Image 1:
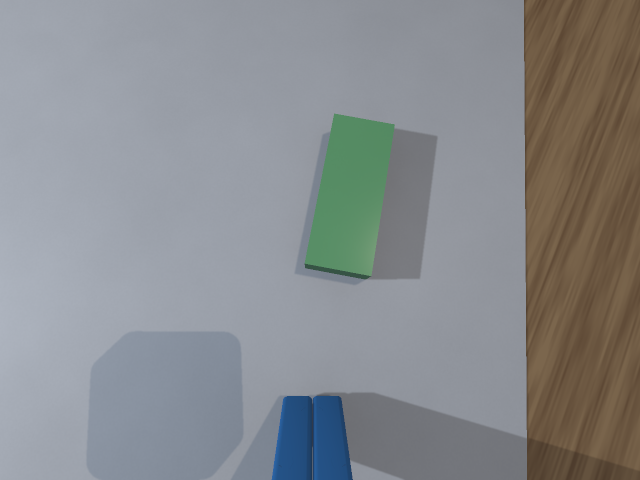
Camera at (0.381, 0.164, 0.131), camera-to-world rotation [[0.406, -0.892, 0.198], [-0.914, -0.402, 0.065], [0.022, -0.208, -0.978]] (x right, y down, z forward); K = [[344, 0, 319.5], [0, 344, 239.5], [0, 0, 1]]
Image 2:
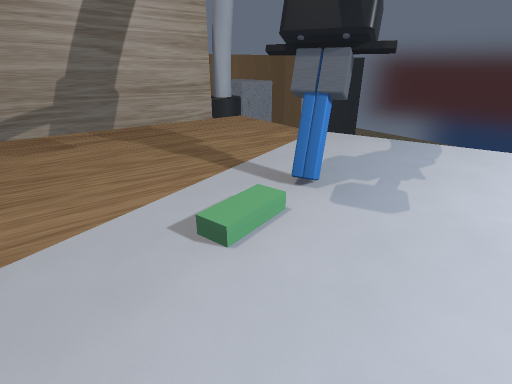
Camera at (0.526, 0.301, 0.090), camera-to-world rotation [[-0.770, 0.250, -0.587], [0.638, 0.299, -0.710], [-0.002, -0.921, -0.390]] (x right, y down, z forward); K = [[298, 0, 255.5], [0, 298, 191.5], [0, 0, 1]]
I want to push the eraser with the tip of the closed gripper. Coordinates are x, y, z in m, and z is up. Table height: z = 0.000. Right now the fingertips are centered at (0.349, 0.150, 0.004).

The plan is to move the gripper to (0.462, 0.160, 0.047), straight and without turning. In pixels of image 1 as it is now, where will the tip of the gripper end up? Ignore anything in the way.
(441, 52)

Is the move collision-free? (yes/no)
yes
